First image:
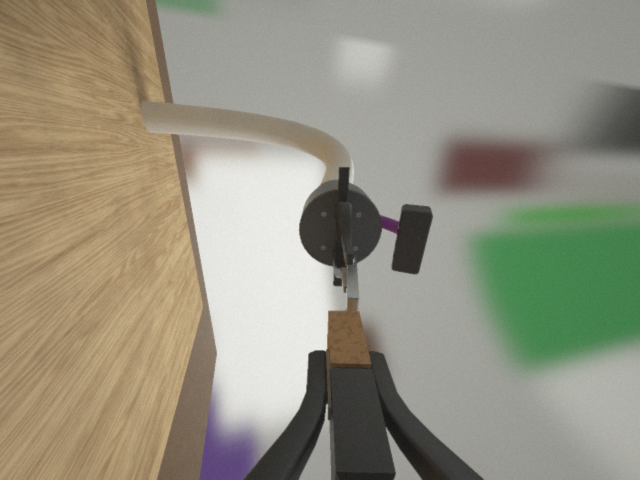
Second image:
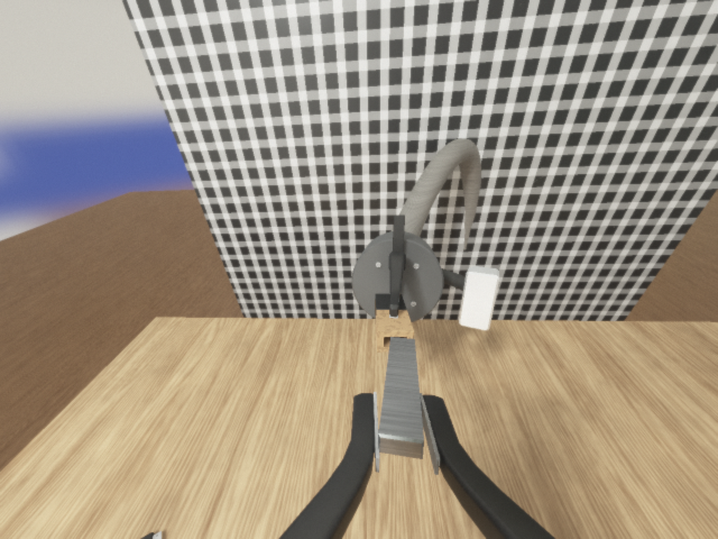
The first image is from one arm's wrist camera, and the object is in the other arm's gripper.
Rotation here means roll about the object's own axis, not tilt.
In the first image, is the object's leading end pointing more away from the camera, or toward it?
Toward
